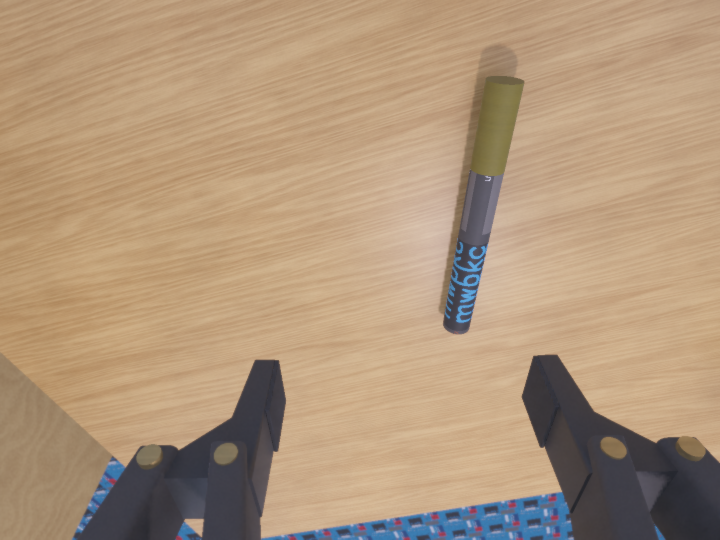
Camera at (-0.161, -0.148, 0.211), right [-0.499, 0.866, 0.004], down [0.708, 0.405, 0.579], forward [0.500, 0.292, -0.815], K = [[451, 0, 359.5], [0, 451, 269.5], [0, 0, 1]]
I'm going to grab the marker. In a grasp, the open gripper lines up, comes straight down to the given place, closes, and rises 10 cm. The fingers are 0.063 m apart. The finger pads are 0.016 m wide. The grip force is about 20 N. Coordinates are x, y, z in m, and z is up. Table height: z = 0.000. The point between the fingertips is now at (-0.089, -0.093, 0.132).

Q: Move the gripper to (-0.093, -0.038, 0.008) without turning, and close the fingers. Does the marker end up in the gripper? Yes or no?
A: Yes
